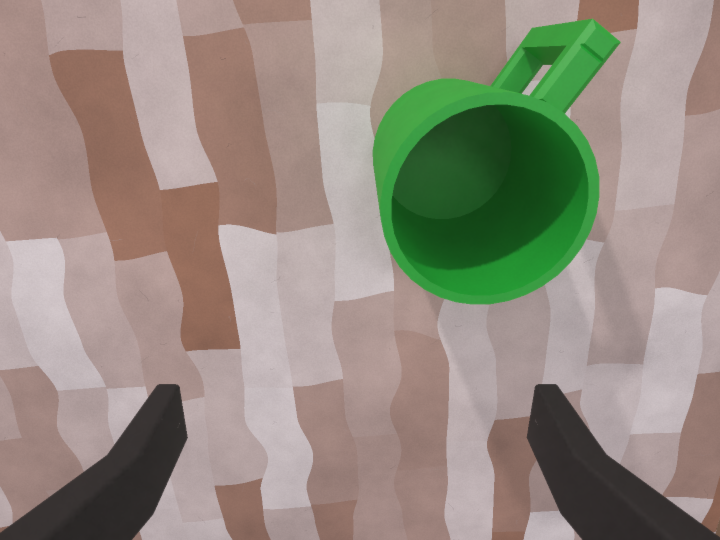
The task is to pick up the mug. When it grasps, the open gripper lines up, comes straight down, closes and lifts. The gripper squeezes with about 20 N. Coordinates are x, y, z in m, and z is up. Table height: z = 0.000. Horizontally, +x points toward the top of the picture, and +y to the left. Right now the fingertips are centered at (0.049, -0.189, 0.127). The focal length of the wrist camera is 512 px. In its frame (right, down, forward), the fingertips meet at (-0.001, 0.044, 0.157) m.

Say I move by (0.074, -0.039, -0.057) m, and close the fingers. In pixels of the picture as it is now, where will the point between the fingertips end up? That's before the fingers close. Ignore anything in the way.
(467, 136)

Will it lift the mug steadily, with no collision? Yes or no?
Yes

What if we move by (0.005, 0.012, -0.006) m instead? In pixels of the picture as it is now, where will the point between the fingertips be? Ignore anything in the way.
(320, 387)

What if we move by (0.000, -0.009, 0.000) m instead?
(385, 412)

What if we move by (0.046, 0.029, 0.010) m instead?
(241, 289)

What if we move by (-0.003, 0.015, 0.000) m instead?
(309, 421)
